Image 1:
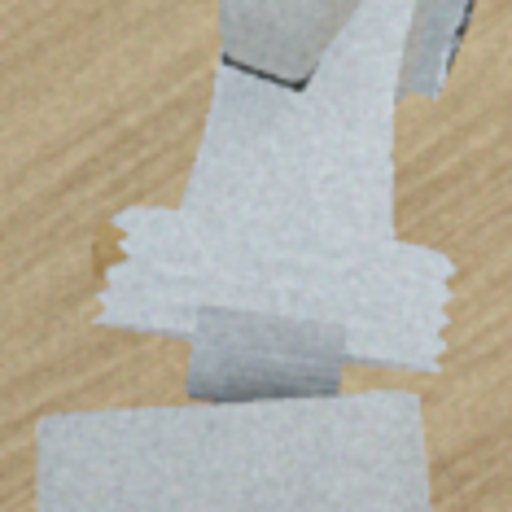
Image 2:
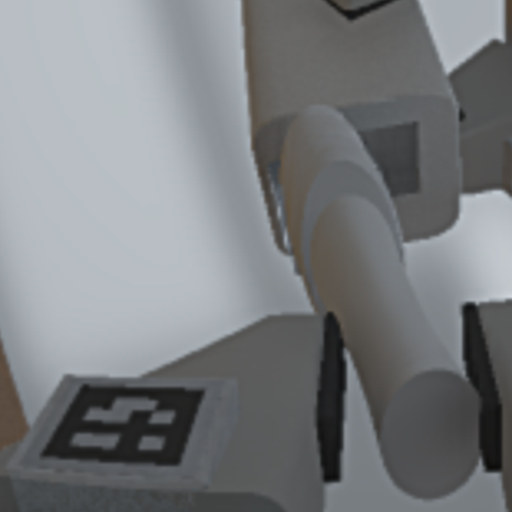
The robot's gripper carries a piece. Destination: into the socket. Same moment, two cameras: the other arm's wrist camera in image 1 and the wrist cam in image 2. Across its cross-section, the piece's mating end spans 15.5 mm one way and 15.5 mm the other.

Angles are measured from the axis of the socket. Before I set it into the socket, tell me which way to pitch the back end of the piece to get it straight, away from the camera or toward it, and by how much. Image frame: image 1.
Away from the camera by 7.6°

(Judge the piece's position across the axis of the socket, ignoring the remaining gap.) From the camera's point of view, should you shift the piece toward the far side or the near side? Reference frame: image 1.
The near side

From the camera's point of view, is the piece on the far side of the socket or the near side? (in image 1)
The far side

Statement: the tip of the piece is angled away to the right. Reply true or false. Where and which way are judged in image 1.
false

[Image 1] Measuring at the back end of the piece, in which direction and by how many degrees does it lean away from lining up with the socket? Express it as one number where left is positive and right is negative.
-12.8°
